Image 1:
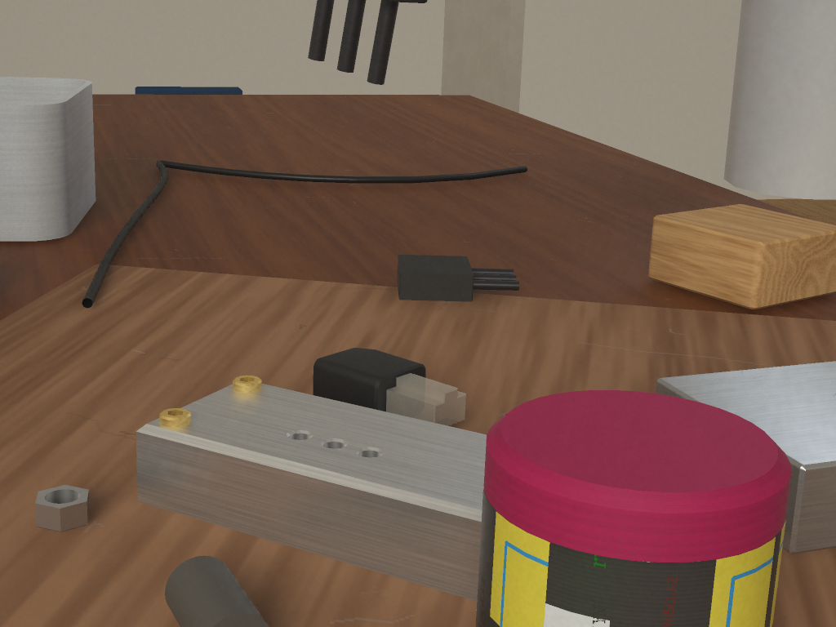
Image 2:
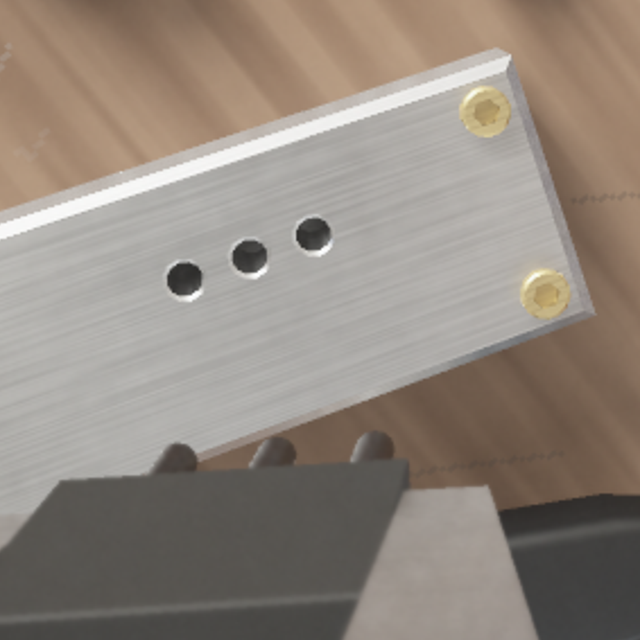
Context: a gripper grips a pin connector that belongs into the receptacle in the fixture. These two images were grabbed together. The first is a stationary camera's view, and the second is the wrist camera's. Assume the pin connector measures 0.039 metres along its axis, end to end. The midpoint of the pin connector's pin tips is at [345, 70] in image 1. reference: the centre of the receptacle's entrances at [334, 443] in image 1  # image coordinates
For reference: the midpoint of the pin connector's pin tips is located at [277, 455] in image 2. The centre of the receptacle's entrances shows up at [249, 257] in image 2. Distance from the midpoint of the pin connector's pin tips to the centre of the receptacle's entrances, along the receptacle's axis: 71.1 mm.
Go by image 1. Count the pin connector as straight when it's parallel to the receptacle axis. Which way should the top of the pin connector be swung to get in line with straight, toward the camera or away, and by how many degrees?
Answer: Away from the camera, 6°
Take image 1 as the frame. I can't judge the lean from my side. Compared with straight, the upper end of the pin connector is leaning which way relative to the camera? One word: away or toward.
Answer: toward
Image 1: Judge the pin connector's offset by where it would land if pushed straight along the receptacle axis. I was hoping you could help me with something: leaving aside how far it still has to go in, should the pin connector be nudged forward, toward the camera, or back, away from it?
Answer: forward
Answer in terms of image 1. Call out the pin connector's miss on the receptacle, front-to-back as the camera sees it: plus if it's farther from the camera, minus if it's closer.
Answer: +4.8 mm
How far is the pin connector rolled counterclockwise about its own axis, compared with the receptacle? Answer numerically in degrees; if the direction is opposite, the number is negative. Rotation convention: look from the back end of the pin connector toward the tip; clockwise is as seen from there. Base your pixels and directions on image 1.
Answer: -15
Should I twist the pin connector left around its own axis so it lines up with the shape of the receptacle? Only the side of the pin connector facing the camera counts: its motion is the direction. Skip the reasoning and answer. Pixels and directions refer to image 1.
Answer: No
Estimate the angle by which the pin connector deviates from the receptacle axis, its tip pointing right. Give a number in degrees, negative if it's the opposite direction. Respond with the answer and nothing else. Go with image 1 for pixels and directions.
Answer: -8
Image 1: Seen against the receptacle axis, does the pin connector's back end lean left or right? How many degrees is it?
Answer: Right, 8°
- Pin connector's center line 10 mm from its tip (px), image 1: [354, 15]
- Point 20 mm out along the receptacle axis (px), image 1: [336, 345]
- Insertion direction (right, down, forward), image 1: [-0.04, 0.96, 0.28]
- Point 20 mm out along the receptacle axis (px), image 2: [246, 290]
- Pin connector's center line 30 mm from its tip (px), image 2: [195, 614]
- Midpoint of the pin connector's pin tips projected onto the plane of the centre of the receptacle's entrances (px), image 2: [277, 285]
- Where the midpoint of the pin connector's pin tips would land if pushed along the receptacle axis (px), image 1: [337, 434]
